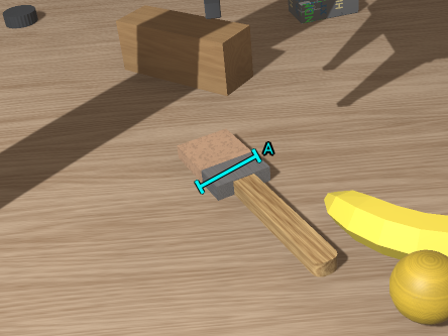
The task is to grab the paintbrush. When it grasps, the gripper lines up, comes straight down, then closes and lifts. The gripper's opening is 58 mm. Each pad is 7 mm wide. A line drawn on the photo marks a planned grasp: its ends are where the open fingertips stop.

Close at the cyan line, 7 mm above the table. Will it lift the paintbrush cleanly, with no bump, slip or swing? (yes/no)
yes
